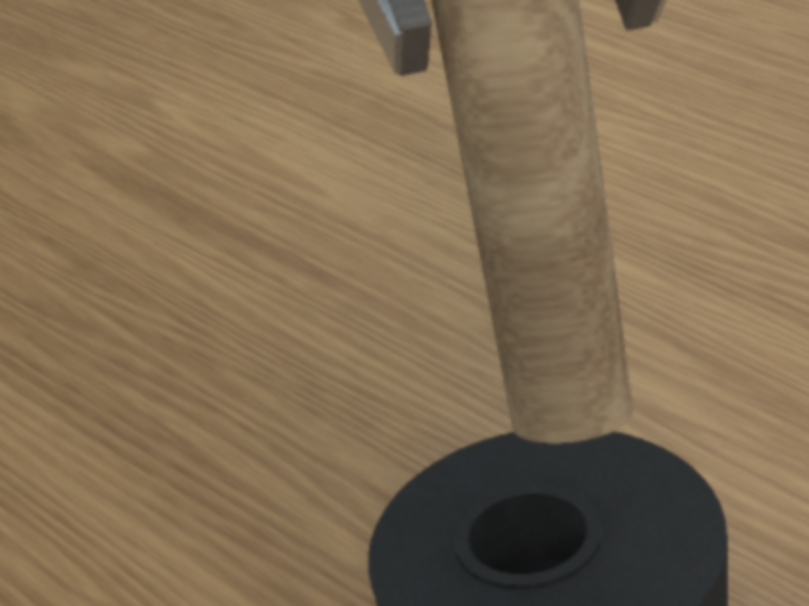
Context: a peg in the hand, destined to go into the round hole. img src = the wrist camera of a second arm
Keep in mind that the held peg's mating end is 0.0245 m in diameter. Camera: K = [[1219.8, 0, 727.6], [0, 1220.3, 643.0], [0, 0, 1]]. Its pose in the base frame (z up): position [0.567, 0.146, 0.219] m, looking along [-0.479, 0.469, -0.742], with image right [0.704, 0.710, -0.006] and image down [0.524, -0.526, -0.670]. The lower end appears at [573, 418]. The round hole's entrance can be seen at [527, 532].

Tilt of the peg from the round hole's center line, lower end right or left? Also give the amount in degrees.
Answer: 1 degree right
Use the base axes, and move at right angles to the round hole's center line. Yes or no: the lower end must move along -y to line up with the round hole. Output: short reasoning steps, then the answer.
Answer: Move right ≈ -12.7 mm, along [0.56, 0.83, 0.00]
Move to the far side ≈ -3.0 mm, along [-0.83, 0.56, 0.00]
y: -12.7 × 0.83 + -3.0 × 0.56 = -12.2 mm
So: Yes
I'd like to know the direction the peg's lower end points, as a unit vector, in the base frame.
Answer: [0.24, -0.13, -0.96]
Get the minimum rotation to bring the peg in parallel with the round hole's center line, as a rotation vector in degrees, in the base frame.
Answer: [8, 14, 0]
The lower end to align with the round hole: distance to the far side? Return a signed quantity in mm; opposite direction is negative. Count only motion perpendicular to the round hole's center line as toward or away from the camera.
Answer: -3.0
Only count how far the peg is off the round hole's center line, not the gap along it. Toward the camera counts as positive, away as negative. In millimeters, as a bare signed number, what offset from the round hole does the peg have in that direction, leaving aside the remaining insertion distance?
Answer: -3.0
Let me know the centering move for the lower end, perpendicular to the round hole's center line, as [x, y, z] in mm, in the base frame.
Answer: [-4.6, -12.2, 0.0]
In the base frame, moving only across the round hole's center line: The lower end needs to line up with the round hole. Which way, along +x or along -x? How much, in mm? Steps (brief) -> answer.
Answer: Move right ≈ -12.7 mm, along [0.56, 0.83, 0.00]
Move to the far side ≈ -3.0 mm, along [-0.83, 0.56, 0.00]
x: -12.7 × 0.56 + -3.0 × -0.83 = -4.6 mm
So: 4.6 mm -x
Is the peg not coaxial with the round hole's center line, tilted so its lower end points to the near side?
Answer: Yes
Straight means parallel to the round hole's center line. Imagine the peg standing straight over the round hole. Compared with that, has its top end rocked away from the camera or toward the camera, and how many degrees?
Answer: Away from the camera, 16 degrees.
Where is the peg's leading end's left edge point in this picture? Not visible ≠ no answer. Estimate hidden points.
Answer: [512, 427]
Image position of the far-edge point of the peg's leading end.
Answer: [569, 397]
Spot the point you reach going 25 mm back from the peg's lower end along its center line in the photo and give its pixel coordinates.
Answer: [553, 294]
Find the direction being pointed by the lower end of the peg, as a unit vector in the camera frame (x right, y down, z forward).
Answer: [0.08, 0.84, 0.53]
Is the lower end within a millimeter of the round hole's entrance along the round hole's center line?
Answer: No
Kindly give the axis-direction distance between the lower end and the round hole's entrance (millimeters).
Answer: 26.2
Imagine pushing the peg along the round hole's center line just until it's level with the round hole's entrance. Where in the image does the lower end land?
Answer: [585, 515]
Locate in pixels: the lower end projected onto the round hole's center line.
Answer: [510, 435]
